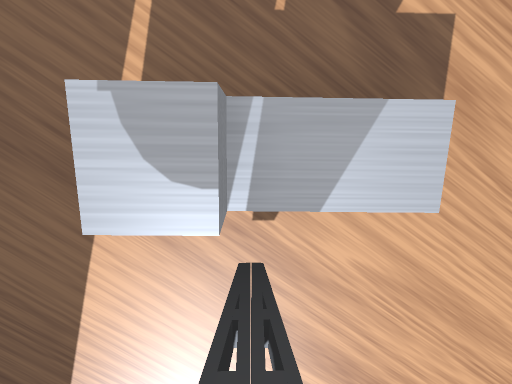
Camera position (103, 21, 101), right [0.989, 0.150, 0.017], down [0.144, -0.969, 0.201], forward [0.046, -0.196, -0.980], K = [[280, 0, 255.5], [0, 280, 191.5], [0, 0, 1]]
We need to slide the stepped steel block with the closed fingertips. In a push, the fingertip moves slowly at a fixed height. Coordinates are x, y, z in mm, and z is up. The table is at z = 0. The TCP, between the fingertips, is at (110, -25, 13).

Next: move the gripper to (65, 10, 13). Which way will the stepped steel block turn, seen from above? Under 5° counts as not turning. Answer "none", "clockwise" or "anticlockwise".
clockwise
